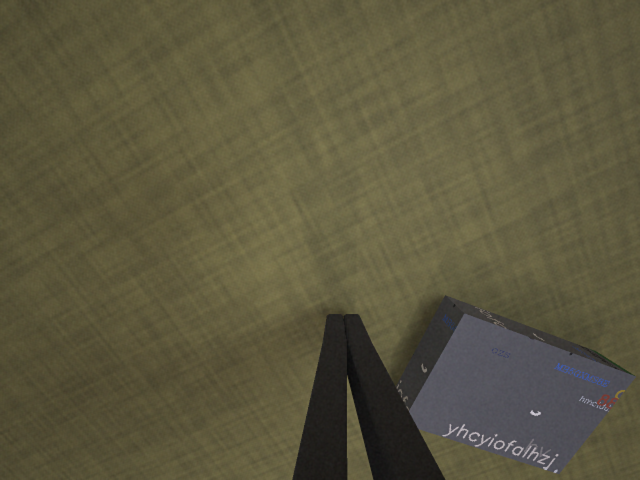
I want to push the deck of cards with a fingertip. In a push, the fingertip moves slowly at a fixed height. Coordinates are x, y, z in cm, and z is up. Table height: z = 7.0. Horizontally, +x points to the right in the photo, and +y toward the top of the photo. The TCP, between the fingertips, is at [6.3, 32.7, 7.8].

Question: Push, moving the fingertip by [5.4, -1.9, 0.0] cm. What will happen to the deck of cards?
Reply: It slides along with almost no turn.

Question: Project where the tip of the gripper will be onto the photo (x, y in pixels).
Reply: [460, 367]

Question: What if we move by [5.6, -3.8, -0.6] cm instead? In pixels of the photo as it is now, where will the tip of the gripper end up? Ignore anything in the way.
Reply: [454, 392]

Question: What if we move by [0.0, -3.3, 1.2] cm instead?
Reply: [343, 416]
